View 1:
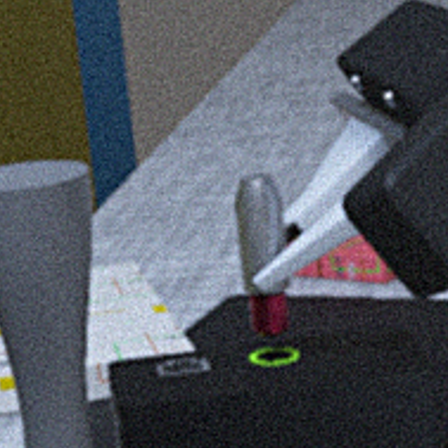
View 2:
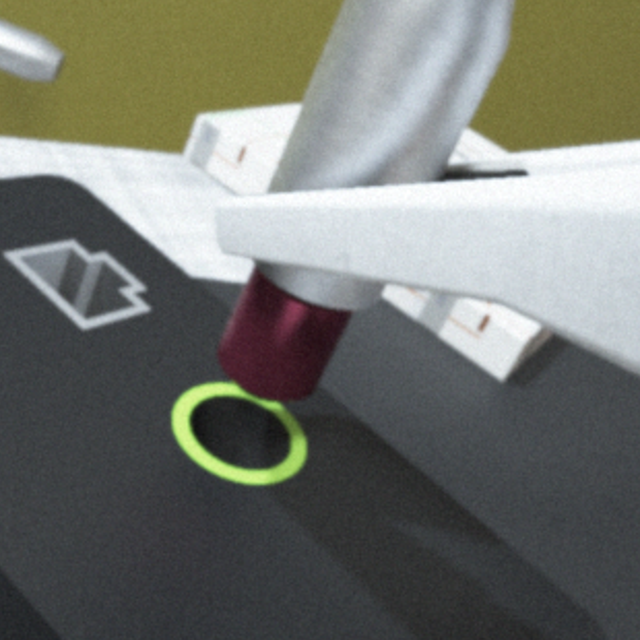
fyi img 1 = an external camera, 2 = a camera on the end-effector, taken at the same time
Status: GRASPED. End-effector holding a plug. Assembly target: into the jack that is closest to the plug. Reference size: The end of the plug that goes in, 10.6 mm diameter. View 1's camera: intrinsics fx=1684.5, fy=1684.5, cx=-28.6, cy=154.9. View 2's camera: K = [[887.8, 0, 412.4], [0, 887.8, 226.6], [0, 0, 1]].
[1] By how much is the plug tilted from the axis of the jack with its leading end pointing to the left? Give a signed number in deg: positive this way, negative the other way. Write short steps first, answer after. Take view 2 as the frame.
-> Leading end at (263,377)
30 mm back along its center line: (383,115)
If it were straight, that would be at (384,115)
The difference has a component of 0.1 px to the left
At about 11.53 px/mm, that's 0.1 / 11.53 = 0.0 mm
Its rear end leans asin(0.0 / 30) = 0° that way
Answer: 0
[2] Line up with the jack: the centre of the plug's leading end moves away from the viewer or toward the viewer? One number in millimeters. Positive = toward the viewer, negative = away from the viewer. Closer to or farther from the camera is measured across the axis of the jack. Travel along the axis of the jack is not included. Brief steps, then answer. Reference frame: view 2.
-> View 2: leading end at (263,377), jack at (241,431)
View 1: leading end at (271,332), jack at (274,356)
Let g be the gap along the axis, d the offset away from view 2's camera, and s the offset to the right in view 2
s ≈ -0.3 mm
In view 2 it looks 5.6 mm out along the axis: 0.78 g + 0.63 d = 5.6
In view 1 it looks -0.2 mm across the axis (right is positive): -0.58 d + 0.81 s = -0.2
Solving: g = 7.2 mm, d = -0.1 mm
Answer: -0.1
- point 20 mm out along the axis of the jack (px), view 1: (268,290)
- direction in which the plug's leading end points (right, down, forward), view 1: [0.13, 0.97, 0.18]
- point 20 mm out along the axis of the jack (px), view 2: (313,275)
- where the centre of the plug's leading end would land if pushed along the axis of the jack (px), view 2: (238,430)
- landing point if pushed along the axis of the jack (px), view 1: (273,356)
